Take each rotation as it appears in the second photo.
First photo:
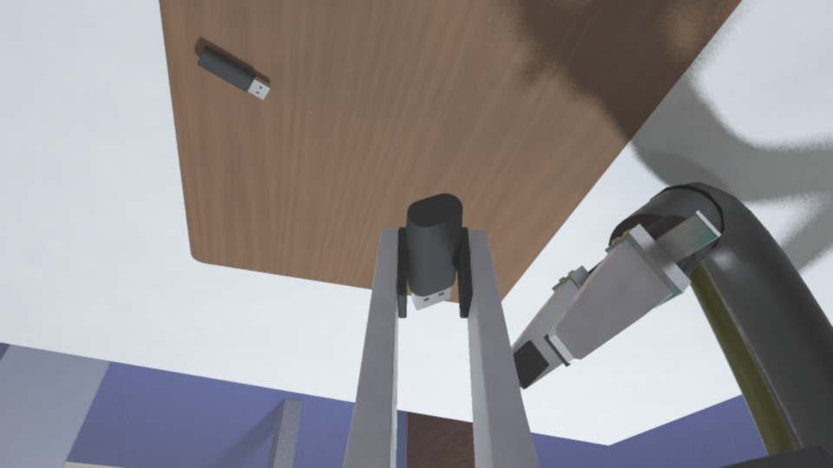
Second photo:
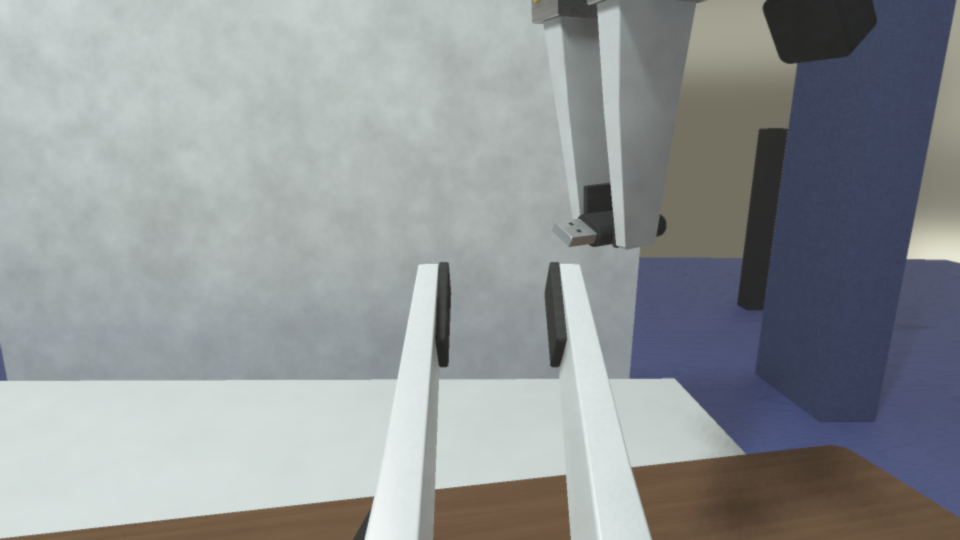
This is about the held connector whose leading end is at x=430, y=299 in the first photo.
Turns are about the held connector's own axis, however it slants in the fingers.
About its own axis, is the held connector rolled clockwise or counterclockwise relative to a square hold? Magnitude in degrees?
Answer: clockwise, 23°
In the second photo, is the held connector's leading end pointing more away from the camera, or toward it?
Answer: toward
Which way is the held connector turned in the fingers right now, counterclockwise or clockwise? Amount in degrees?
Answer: clockwise, 23°
